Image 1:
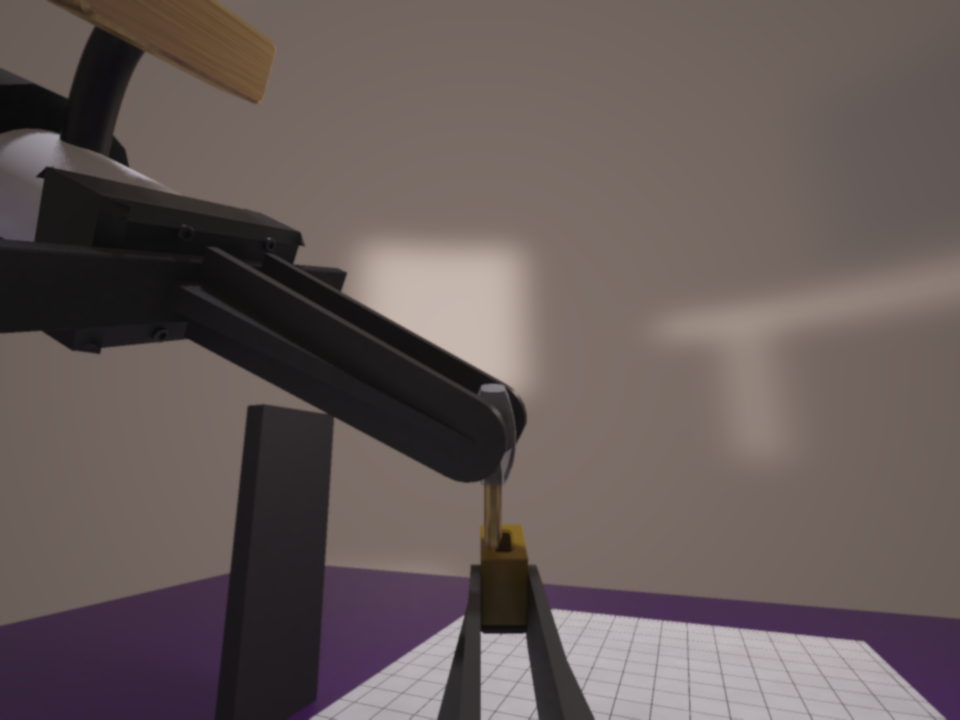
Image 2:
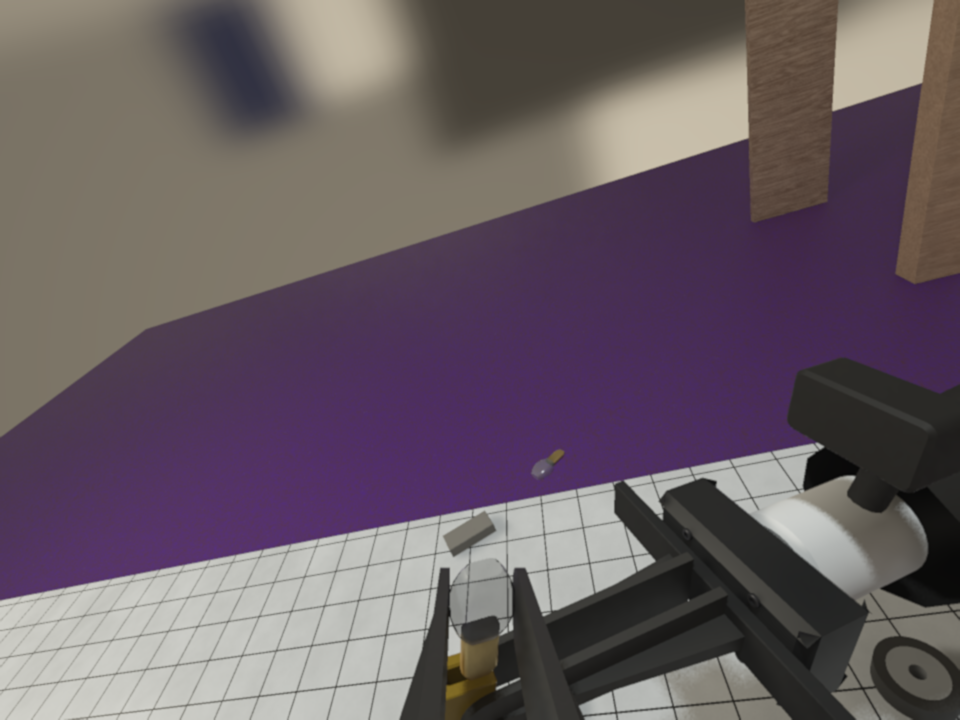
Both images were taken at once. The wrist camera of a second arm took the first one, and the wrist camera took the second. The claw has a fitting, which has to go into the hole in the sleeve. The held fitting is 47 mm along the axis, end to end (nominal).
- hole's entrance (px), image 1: (502, 540)
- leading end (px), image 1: (492, 542)
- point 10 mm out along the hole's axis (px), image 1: (503, 509)
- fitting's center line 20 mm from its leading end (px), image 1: (492, 478)
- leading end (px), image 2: (478, 673)
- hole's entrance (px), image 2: (461, 671)
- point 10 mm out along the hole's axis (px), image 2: (461, 652)
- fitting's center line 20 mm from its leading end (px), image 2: (480, 631)
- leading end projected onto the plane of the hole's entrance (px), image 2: (478, 676)
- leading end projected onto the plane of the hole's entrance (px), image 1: (492, 548)
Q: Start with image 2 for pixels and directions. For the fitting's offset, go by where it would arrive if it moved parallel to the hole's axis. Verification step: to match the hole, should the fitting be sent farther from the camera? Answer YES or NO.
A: YES
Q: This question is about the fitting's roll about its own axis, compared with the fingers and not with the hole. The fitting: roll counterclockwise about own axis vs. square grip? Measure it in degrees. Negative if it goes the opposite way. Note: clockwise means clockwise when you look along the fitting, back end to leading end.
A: 17.8
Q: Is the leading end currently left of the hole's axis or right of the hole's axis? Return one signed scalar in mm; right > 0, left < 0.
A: 5.6
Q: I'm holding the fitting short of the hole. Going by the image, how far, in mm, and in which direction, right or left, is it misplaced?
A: 5.6 mm, right
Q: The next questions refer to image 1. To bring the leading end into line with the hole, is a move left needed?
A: no
